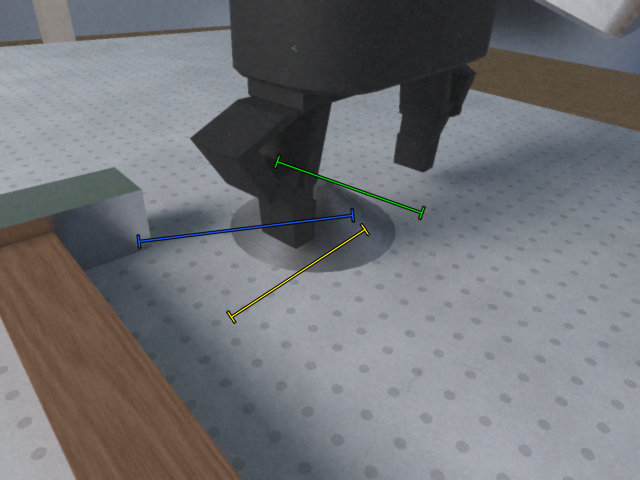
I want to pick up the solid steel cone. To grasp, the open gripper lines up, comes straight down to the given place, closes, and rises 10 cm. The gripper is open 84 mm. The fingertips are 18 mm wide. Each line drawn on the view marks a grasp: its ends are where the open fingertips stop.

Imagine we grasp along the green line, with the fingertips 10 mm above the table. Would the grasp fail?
Yes
